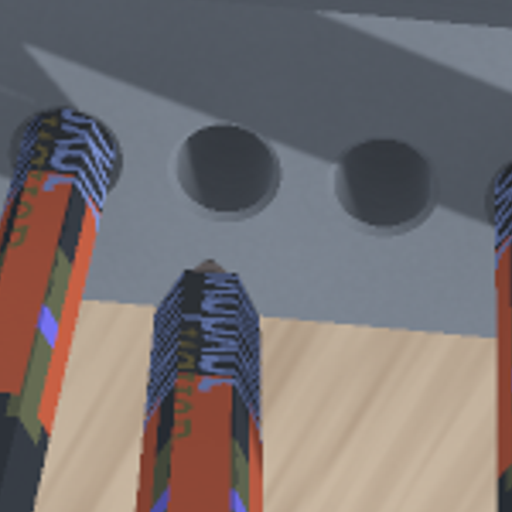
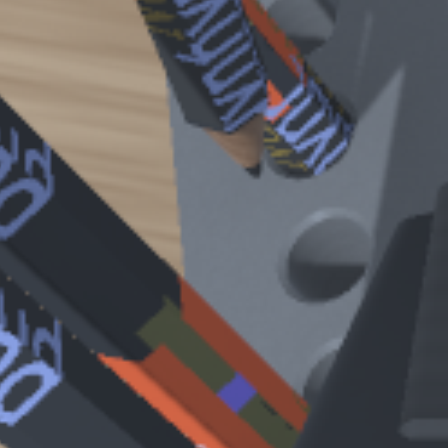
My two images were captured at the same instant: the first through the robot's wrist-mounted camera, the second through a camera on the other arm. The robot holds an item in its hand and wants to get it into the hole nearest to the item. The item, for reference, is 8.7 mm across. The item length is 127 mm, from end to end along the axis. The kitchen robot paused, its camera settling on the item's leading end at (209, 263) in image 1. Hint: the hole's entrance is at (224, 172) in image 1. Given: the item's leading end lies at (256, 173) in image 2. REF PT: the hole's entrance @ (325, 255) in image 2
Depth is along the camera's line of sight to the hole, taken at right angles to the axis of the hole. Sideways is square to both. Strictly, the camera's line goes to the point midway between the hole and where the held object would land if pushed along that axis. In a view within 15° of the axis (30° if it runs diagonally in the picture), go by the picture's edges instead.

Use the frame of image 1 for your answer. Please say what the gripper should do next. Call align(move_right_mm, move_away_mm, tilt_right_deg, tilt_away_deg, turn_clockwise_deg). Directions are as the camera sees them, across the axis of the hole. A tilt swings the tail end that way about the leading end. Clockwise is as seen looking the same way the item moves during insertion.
align(0.0, 0.2, -2, 14, 0)
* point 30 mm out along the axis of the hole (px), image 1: (197, 345)
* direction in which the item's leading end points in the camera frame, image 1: [0.00, -0.38, 0.93]
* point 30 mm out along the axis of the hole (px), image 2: (193, 105)
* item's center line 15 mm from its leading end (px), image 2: (224, 91)
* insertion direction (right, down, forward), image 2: [0.30, 0.57, 0.77]
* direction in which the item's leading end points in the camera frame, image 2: [0.06, 0.59, 0.80]
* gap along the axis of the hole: 16.8 mm
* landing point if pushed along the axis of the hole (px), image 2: (327, 254)
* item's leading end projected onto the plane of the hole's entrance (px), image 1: (224, 170)
